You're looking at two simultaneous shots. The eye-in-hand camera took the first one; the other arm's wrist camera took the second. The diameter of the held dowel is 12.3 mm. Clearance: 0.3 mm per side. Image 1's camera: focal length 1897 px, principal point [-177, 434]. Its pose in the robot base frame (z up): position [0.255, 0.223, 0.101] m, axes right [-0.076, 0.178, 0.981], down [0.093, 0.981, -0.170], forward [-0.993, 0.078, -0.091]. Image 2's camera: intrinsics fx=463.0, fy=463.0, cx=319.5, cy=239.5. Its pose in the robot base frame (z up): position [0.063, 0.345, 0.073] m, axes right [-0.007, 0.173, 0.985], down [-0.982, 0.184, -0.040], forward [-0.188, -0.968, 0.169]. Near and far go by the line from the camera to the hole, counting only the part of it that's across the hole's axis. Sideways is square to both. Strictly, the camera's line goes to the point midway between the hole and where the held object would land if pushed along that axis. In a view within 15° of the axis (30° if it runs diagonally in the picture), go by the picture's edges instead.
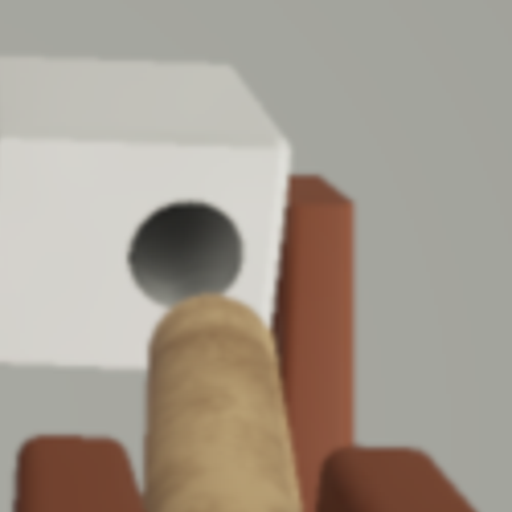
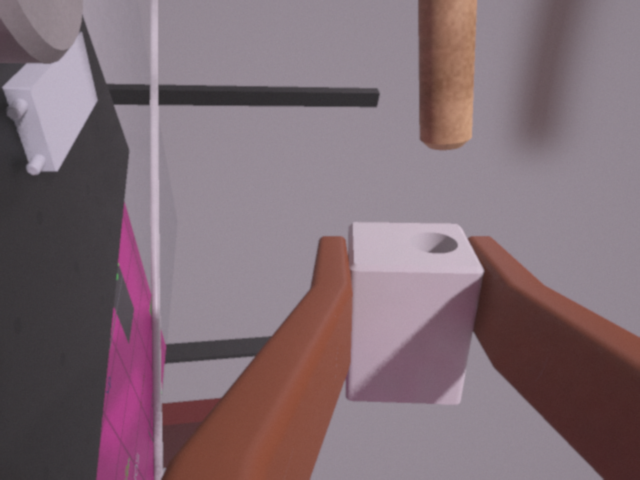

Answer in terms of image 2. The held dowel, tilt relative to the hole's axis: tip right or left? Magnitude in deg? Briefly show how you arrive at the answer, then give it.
Tip at [445, 145]
20 mm back along its center line: [446, 58]
If it were straight, that would be at [455, 57]
The difference has a component of 9.2 px left
At about 4.59 px/mm, that's 9.2 / 4.59 = 2.0 mm
Its rear end leans asin(2.0 / 20) = 6° that way, so its tip points right
Answer: Right, 6 degrees
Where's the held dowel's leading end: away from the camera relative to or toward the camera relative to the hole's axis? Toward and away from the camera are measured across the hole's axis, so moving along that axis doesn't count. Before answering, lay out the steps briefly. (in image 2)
Image 2: tip at [445, 145], hole at [433, 242]
Image 1: tip at [210, 347], hole at [185, 255]
Let g be the gap along the axis, d the offset away from image 2's camera, and s the offset to the right in image 2
s ≈ 0.0 mm
In image 2 it looks 23.8 mm out along the axis: 0.9 g + 0.44 d = 23.8
In image 1 it looks 9.4 mm out along the axis: 0.29 g - 0.75 d + 0.59 s = 9.4
Solving: g = 27.4 mm, d = -1.9 mm
Answer: Toward
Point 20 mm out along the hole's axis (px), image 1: [207, 308]
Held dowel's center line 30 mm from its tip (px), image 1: [217, 454]
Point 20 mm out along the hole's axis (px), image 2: [441, 172]
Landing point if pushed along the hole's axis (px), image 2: [433, 245]
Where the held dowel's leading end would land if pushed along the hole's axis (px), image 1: [180, 271]
